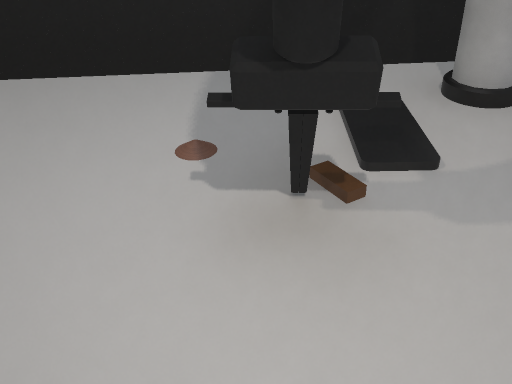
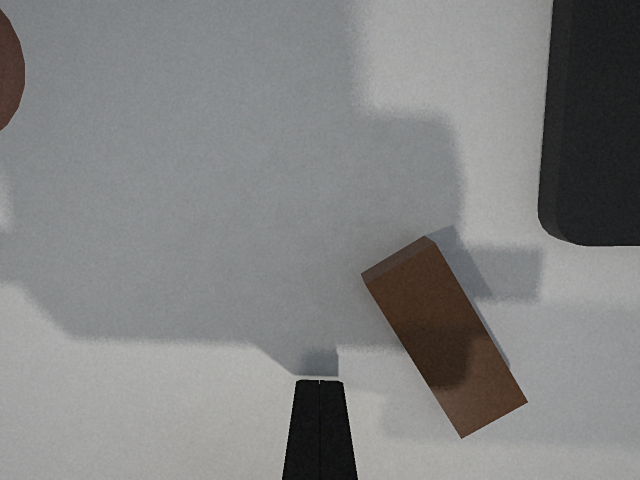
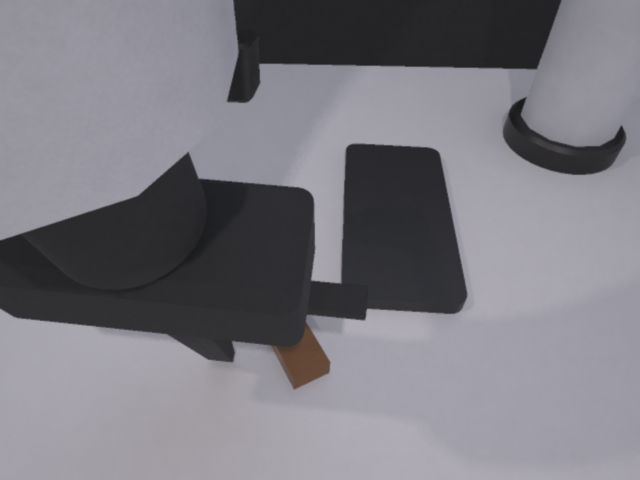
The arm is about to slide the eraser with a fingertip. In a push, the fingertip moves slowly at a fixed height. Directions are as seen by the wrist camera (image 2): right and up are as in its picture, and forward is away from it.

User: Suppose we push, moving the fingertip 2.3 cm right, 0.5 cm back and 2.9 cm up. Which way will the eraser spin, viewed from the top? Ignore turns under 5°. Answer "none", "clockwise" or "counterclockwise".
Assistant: clockwise
